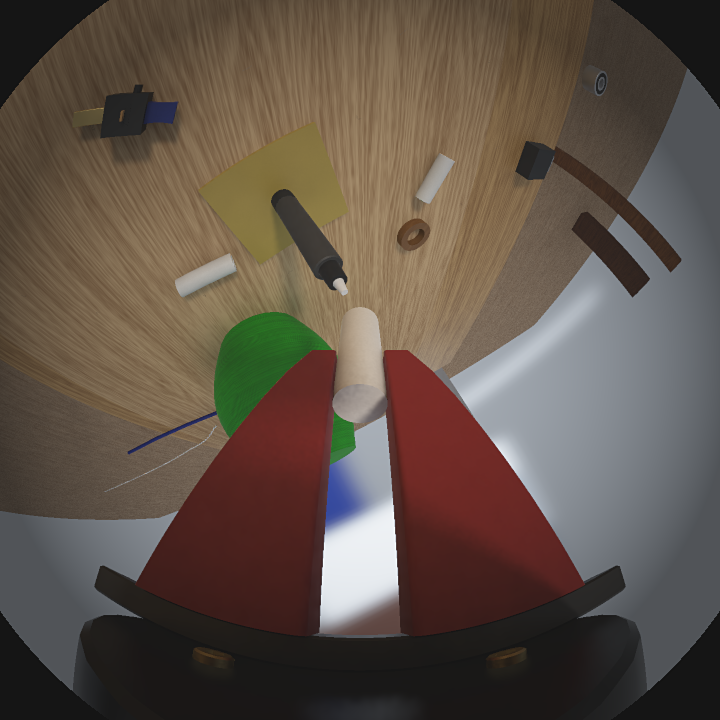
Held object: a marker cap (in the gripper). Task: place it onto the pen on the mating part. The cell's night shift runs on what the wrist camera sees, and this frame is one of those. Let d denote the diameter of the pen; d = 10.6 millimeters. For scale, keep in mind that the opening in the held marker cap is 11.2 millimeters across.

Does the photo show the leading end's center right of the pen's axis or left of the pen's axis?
left

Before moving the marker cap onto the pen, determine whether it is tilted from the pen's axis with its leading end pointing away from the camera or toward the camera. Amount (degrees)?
away, 37°

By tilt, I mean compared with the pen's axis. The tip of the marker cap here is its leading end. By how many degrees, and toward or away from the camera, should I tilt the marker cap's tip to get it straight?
37 degrees, toward the camera.

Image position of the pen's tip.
(344, 292)

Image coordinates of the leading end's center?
(360, 323)

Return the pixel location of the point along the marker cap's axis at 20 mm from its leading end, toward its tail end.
(360, 352)

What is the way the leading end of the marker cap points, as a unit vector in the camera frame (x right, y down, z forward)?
[0.00, -0.58, 0.81]

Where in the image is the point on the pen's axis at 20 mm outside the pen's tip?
(366, 326)

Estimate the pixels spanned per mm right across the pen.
2.3

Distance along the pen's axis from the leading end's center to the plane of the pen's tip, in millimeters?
18.6 mm

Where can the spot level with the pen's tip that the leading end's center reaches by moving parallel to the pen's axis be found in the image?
(339, 291)

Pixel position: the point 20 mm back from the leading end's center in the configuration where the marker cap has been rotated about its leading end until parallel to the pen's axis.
(385, 364)
